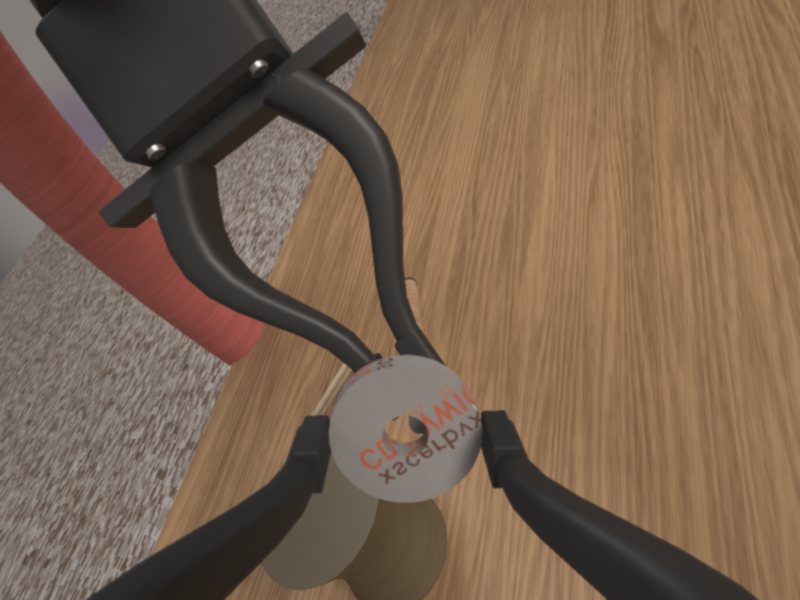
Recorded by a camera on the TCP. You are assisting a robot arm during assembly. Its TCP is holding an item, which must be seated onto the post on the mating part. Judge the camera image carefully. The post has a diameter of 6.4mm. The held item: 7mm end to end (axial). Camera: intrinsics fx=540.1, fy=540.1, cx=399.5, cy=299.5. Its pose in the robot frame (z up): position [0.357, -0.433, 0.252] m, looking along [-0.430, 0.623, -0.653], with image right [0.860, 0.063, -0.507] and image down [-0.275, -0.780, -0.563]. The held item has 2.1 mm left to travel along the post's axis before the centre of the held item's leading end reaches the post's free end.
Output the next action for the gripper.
Move the item 0.4 cm to the right. Then slide it straight on.

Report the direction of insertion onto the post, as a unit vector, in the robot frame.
[-0.35, 0.81, -0.48]

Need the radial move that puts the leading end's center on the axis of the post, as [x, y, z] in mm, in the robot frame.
[3.1, -0.4, -2.8]

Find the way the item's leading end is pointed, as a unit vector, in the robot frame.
[-0.35, 0.81, -0.48]

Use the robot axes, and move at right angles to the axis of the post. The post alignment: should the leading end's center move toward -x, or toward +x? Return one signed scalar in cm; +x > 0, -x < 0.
0.3

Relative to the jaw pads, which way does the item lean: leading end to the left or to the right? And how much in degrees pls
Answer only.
0°
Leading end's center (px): (405, 422)
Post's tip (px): (421, 422)
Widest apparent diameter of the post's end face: 25 px
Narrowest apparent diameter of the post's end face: 23 px
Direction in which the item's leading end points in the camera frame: [0.00, -0.27, 0.96]
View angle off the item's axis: 28°
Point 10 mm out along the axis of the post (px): (423, 443)
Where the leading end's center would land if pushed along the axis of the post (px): (405, 418)
